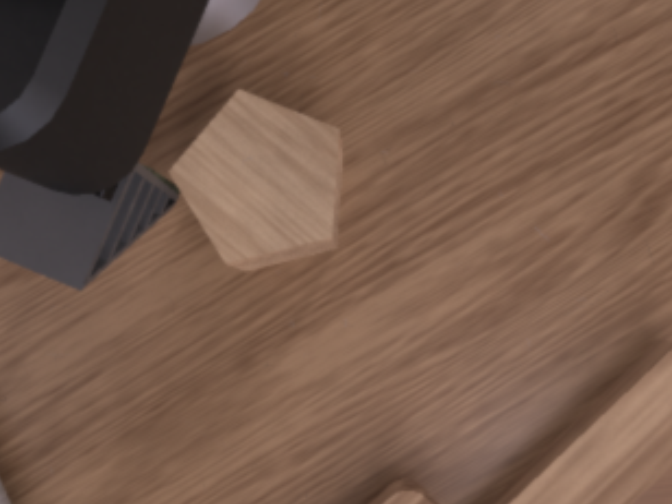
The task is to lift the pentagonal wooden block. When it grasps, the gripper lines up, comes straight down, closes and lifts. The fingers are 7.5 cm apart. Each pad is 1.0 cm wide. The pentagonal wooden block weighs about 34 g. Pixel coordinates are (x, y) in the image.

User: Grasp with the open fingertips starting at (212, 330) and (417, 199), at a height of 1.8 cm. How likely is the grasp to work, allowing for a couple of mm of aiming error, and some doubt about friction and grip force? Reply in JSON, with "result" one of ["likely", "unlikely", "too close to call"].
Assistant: {"result": "unlikely"}
